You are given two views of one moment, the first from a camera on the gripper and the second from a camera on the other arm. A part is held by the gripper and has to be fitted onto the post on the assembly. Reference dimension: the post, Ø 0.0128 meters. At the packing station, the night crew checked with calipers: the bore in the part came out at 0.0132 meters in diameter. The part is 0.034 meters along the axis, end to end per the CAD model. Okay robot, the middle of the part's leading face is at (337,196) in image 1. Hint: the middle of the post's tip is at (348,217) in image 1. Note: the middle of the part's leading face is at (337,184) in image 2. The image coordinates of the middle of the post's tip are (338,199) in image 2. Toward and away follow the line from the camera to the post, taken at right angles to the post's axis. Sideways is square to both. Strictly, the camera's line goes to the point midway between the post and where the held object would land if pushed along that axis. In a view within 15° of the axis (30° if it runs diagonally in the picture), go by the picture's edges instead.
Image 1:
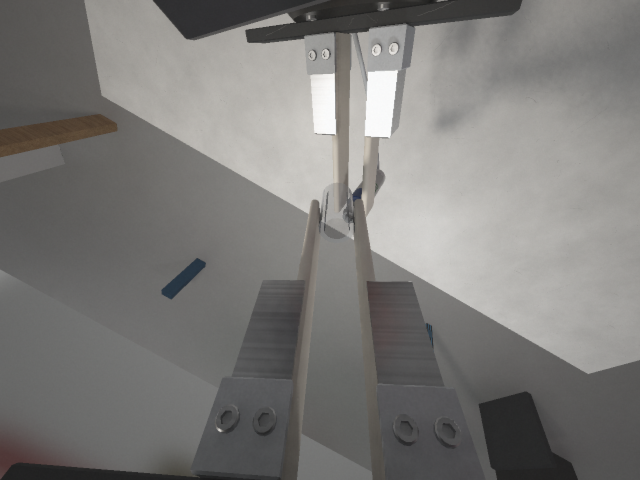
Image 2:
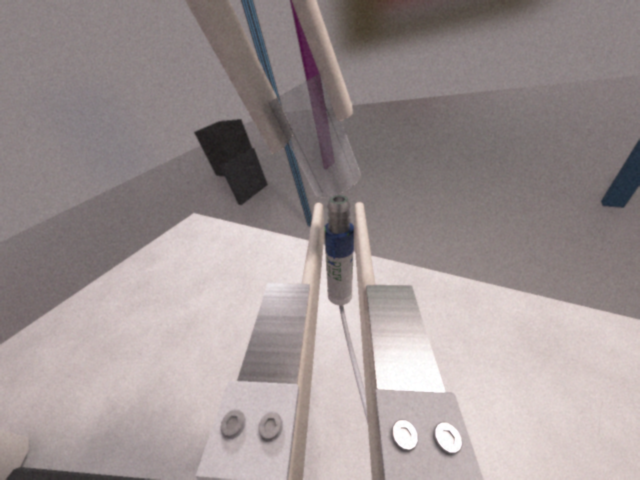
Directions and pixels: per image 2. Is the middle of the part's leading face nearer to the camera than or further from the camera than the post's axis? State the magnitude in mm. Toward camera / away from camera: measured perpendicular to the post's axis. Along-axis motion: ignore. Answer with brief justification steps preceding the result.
Image 2: leading end at (337,184), post at (338,199)
Image 1: leading end at (337,196), post at (348,217)
Let g be the gap along the axis, d the offset away from image 2's camera, and s the offset to the right in image 2
s ≈ -0.4 mm
In image 2 it looks 5.6 mm out along the axis: 0.88 g + 0.47 d = 5.6
In image 1 it looks -13.3 mm across the axis (right is positive): 0.48 d - 0.88 s = -13.3
Solving: g = 21.6 mm, d = -28.4 mm
=> Nearer, 28.4 mm

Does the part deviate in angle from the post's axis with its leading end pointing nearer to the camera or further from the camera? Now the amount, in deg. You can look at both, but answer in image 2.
Nearer, 2 deg
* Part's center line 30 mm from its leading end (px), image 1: (336,224)
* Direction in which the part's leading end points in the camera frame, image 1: [0.06, -0.63, 0.77]
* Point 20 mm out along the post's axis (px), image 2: (338,161)
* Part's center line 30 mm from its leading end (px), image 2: (300,100)
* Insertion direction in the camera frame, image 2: [0.06, 0.79, 0.61]
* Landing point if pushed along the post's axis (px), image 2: (338,230)
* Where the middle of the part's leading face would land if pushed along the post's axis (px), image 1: (349,182)

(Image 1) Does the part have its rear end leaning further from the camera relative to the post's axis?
No

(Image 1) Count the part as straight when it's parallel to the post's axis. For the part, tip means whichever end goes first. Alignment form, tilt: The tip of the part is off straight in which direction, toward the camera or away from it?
The tip is off straight by 11° away from the camera.
